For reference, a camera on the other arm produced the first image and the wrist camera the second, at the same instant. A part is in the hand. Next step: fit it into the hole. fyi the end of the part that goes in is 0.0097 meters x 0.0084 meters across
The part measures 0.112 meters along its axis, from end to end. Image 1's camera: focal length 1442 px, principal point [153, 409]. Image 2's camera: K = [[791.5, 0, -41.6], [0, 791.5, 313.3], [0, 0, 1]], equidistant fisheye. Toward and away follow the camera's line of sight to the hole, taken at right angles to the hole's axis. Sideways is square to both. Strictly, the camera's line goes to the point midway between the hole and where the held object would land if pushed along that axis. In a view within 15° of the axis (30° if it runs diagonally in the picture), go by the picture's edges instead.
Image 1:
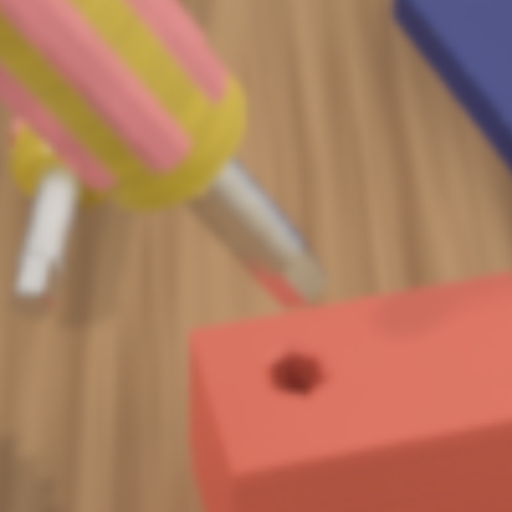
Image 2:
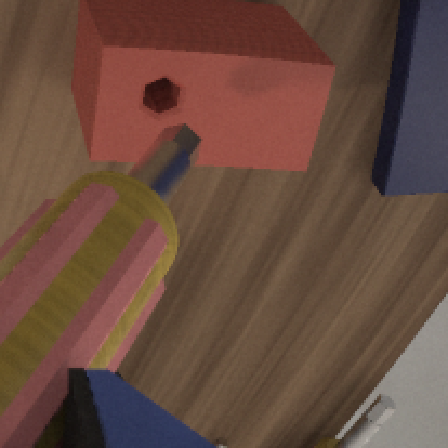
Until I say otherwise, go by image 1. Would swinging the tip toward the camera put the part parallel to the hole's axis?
Yes

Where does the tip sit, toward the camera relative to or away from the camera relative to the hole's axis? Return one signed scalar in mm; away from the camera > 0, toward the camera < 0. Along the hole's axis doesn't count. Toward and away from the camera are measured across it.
0.0

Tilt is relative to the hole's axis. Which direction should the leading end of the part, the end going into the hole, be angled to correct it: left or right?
left

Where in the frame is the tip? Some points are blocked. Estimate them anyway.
[303, 285]

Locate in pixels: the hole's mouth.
[297, 368]

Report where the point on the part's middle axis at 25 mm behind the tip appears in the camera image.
[223, 196]

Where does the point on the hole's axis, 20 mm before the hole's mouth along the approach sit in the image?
[303, 287]

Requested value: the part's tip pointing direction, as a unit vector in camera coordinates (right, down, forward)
[0.53, 0.45, 0.72]

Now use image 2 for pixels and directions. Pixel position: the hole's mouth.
[162, 98]

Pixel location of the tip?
[182, 142]

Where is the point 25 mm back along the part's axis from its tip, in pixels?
[143, 194]

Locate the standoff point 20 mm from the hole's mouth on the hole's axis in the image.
[182, 141]

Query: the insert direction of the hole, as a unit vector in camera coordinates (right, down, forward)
[0.00, -0.68, 0.73]

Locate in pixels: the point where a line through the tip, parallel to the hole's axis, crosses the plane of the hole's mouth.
[162, 97]

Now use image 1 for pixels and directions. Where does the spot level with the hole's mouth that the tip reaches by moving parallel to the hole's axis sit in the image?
[296, 368]
